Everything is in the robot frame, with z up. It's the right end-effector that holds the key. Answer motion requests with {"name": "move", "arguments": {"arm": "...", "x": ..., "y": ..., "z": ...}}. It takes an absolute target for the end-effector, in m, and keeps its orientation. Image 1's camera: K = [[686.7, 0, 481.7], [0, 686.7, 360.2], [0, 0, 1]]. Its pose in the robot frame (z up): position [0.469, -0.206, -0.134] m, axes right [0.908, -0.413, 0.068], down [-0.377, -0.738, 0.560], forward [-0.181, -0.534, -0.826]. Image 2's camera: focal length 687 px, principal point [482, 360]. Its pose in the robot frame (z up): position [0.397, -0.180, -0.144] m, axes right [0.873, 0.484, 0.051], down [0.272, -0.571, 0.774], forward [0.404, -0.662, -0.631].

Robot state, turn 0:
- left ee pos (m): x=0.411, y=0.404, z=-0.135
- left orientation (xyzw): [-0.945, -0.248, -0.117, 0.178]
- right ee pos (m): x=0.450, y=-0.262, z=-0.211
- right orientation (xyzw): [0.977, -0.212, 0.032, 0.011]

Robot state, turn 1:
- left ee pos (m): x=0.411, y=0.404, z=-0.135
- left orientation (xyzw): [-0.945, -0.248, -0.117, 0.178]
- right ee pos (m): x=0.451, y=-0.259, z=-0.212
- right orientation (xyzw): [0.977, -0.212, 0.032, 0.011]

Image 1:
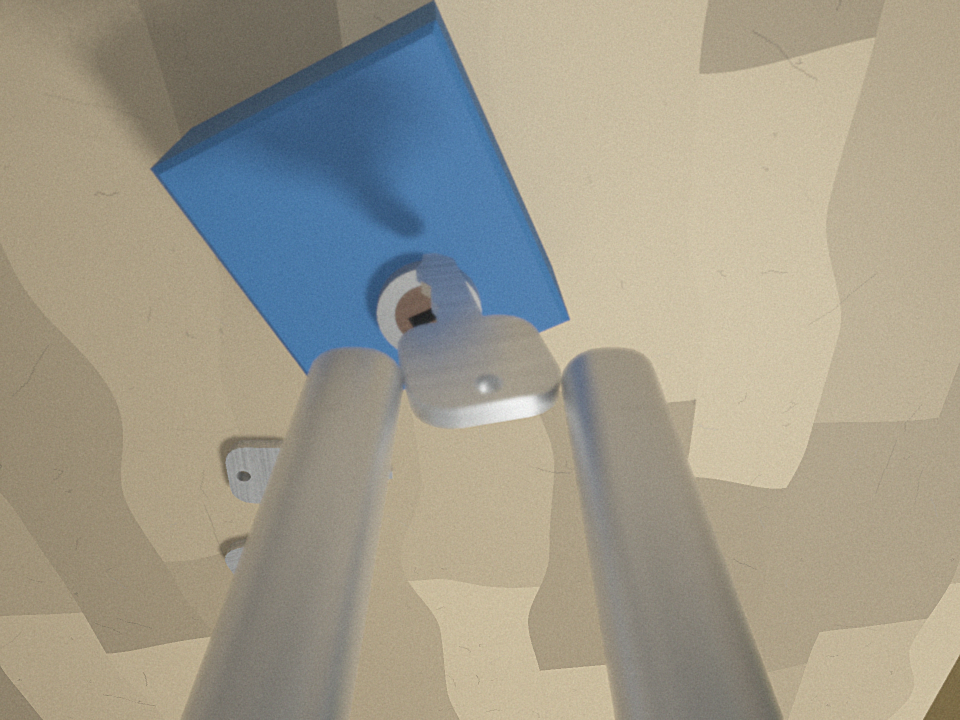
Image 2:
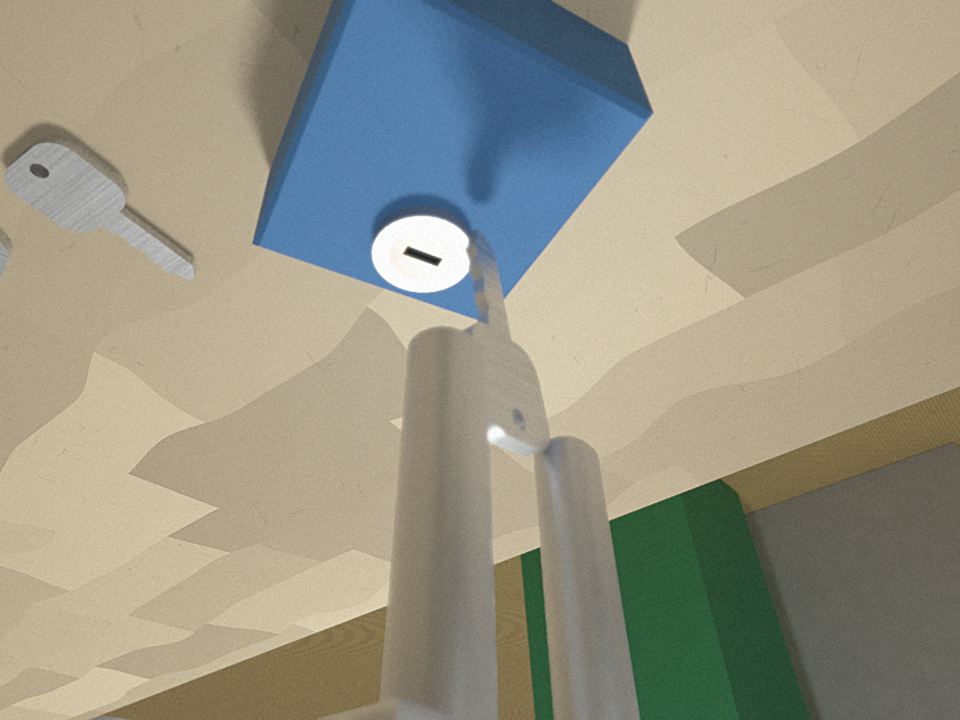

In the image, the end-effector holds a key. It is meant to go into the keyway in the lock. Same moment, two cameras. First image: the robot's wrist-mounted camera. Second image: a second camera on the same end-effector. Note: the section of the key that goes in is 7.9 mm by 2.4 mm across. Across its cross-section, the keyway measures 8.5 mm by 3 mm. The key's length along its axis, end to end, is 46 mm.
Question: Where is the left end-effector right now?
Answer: x=0.411, y=0.404, z=-0.135
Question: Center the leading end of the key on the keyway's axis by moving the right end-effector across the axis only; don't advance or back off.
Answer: {"name": "move", "arguments": {"arm": "right", "x": 0.445, "y": -0.271, "z": -0.212}}
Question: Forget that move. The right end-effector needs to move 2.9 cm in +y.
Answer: {"name": "move", "arguments": {"arm": "right", "x": 0.451, "y": -0.230, "z": -0.212}}
